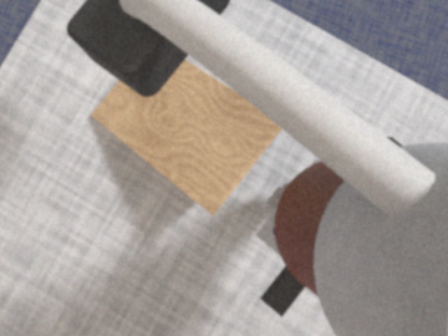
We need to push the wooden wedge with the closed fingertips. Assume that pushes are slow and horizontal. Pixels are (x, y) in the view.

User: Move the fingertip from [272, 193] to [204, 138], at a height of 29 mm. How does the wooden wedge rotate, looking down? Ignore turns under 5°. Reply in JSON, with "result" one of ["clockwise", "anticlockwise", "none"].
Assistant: {"result": "none"}
